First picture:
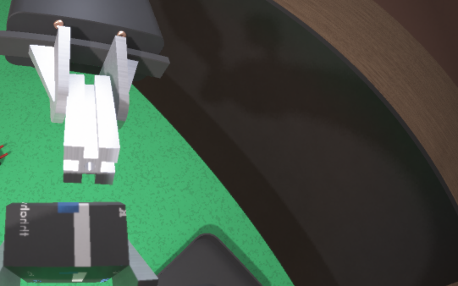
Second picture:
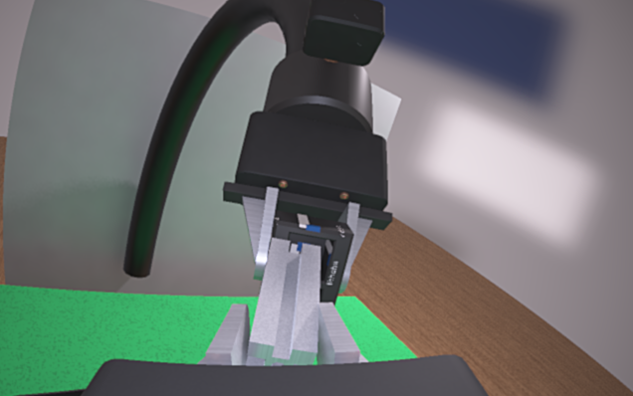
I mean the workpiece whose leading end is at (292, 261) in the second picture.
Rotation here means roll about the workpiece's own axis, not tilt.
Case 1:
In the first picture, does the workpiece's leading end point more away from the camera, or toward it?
Toward
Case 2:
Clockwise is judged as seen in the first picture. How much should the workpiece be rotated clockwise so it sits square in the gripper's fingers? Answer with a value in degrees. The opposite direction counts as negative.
9
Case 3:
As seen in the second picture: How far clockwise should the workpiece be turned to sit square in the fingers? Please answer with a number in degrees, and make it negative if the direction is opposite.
-9
